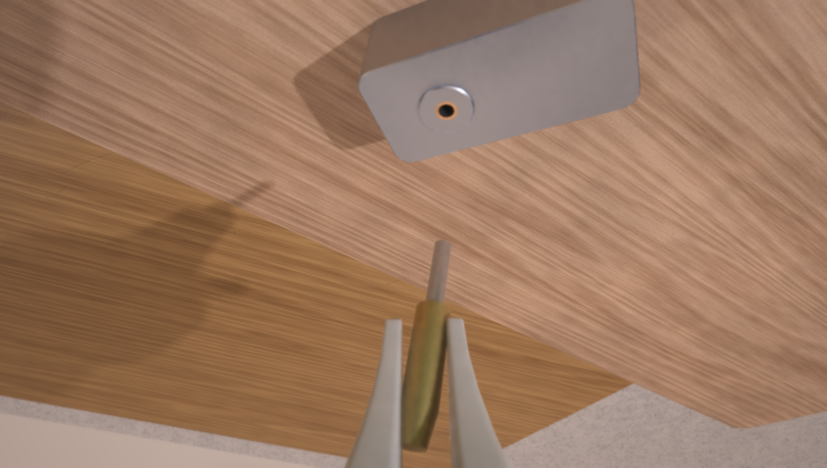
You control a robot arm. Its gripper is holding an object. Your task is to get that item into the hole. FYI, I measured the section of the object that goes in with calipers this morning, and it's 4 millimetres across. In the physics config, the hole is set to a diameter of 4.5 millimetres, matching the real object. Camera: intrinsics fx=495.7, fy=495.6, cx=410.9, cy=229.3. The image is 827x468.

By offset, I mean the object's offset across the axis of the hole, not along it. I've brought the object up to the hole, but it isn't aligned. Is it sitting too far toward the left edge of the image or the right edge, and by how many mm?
The right edge, 0.7 mm
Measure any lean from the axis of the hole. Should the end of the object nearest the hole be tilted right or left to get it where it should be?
left
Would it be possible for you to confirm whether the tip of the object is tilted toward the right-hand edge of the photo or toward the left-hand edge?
It is tilted toward the right-hand edge.
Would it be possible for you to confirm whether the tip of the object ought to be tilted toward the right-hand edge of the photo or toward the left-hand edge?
It ought to be tilted toward the left-hand edge.
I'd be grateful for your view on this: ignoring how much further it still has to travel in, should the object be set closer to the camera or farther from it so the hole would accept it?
closer
